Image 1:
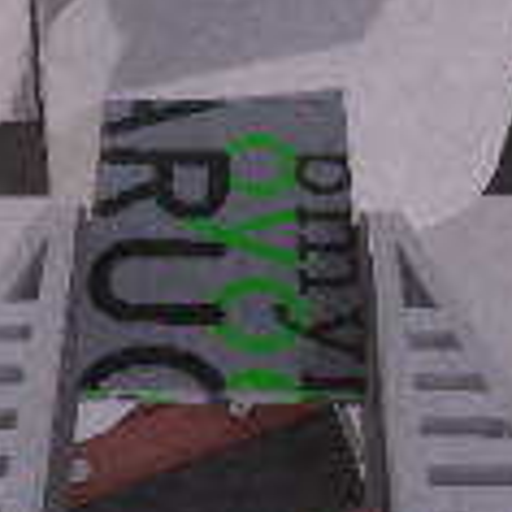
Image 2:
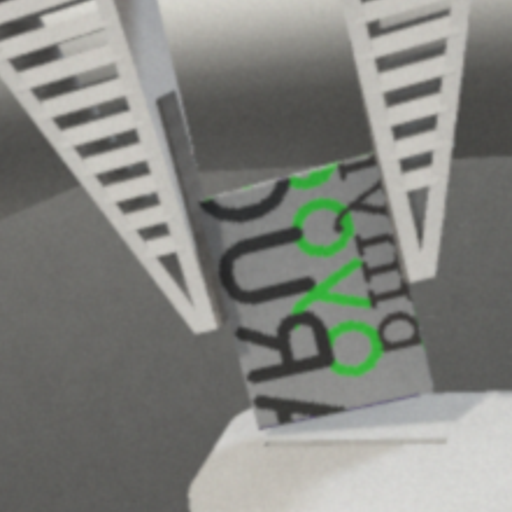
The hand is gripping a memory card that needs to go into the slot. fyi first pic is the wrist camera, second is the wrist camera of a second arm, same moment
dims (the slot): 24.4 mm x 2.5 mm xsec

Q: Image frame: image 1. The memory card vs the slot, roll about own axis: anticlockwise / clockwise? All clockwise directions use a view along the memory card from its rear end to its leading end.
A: Anticlockwise

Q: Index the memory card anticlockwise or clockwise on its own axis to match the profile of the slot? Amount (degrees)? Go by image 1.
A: Clockwise, 3 degrees

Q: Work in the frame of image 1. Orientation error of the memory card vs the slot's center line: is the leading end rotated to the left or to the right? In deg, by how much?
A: Right, 10 degrees

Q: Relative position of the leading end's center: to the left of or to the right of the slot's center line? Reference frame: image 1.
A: Left

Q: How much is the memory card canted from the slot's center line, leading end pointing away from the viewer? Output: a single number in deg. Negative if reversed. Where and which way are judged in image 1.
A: 3

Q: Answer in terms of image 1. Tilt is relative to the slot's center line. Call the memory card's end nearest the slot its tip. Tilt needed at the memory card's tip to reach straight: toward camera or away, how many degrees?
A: Toward, 3°

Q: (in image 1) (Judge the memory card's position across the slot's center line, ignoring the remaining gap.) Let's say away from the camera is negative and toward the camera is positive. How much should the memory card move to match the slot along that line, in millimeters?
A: -4.0 mm

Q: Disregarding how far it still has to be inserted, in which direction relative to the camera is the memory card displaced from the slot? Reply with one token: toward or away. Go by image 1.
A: toward
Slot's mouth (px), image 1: (231, 105)
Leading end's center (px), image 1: (224, 106)
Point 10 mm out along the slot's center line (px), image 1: (249, 181)
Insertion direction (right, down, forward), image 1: [-0.17, -0.68, 0.72]
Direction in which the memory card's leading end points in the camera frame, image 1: [0.01, -0.67, 0.74]
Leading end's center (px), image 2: (344, 410)
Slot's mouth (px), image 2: (354, 442)
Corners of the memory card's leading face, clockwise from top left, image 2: (260, 426), (433, 388), (432, 393), (258, 430)
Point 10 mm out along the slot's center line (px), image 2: (350, 370)
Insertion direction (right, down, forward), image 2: [0.12, 0.92, 0.38]
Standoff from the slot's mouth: 3.3 mm
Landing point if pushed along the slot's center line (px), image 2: (346, 433)
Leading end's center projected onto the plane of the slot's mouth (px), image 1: (218, 82)

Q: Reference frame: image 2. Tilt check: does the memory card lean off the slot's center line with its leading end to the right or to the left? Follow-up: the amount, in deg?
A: Right, 10 degrees

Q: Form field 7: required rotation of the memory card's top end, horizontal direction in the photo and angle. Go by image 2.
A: Right, 10°
